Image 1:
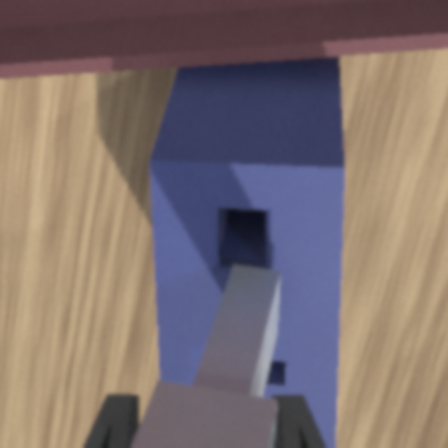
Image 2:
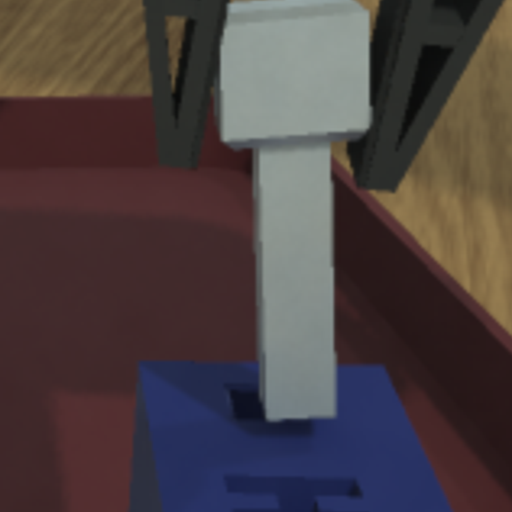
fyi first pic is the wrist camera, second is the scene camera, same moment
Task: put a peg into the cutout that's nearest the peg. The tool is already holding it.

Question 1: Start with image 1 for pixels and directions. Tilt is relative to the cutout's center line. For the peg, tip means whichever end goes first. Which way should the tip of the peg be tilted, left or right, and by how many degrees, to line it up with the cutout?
Left, 6 degrees

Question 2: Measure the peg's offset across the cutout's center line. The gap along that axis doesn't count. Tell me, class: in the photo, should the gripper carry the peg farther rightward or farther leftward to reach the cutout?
It should carry it farther leftward.

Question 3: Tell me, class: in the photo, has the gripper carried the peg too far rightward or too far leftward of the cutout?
It has carried it too far rightward.

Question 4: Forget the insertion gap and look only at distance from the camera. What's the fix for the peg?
Move it toward the camera.

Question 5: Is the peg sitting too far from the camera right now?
Yes

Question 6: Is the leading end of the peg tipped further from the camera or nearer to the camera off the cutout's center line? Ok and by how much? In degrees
further, 5 degrees

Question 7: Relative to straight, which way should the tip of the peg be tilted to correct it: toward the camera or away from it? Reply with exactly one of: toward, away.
toward

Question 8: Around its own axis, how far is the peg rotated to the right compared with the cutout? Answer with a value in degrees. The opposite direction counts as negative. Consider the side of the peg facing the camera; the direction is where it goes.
+2

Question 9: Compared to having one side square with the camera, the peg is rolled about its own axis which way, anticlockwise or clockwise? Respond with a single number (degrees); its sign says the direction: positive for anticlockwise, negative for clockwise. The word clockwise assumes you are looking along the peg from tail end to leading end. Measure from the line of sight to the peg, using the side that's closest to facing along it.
+11
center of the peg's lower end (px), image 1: x=255, y=297
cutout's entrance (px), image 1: x=242, y=241
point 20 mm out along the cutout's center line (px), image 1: x=229, y=343
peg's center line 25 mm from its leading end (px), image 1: x=220, y=421
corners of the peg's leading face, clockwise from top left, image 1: x=233, y=263, x=281, y=270, x=277, y=331, x=231, y=324
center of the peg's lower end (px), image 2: x=296, y=408
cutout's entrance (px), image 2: x=266, y=402
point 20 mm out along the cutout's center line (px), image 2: x=283, y=215
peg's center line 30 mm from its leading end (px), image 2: x=289, y=106
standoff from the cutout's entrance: 2 mm
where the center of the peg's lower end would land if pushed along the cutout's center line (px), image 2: x=294, y=428
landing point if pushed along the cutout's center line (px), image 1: x=256, y=287

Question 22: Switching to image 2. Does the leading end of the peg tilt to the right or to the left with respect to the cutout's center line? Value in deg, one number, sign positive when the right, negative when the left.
+6

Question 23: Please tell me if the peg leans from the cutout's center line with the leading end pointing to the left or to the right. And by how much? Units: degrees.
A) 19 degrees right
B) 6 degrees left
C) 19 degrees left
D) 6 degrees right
D

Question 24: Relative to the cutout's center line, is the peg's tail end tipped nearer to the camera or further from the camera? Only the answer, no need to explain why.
further

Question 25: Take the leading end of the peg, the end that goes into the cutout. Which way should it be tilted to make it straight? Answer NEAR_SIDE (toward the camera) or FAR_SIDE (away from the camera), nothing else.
FAR_SIDE
